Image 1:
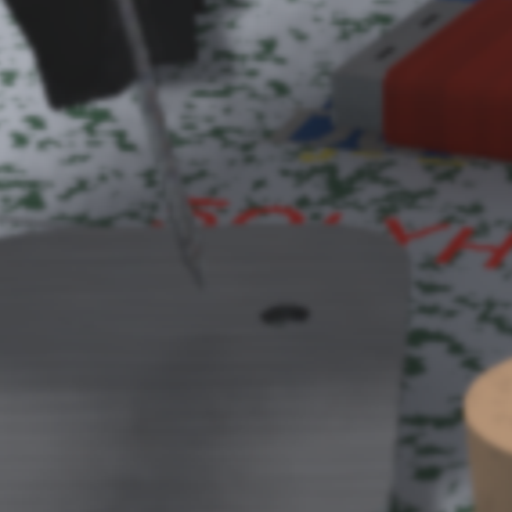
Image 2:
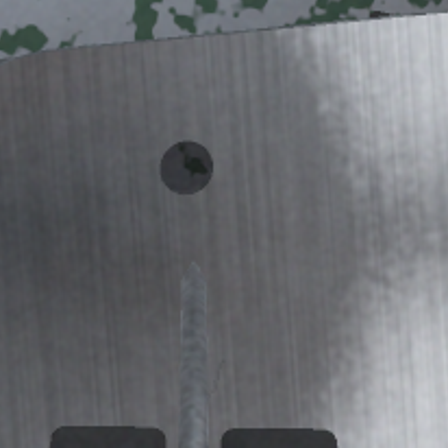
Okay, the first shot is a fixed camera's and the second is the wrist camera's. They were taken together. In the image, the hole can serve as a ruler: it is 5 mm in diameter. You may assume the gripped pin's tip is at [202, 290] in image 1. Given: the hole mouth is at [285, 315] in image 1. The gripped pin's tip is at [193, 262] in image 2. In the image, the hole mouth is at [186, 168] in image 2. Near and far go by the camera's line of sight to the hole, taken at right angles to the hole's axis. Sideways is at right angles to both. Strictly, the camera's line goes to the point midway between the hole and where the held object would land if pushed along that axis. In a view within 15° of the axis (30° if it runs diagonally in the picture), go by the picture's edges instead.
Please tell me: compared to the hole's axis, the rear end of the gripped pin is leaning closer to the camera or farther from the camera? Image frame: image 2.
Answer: farther
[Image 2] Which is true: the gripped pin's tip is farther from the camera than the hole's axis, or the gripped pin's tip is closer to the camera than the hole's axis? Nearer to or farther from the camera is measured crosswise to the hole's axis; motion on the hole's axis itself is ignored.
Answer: farther
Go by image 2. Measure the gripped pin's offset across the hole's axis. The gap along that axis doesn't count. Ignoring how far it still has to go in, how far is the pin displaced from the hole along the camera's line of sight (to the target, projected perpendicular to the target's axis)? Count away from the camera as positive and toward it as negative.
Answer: +7 mm
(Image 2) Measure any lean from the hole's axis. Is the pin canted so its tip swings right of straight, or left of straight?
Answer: Right
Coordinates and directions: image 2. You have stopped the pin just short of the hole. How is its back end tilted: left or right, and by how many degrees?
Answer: Left, 15.2°
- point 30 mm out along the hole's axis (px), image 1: [265, 20]
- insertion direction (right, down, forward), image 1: [0.04, 0.86, 0.51]
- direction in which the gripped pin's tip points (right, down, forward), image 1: [0.25, 0.92, 0.31]
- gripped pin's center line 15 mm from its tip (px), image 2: [193, 370]
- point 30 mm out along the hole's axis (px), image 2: [261, 278]
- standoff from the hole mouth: 3 mm
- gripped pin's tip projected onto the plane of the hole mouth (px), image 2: [188, 253]
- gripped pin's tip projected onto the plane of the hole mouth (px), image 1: [204, 315]
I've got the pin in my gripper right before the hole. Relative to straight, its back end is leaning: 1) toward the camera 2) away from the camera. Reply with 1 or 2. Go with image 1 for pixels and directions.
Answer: 2
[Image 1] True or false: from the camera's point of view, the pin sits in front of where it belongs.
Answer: False
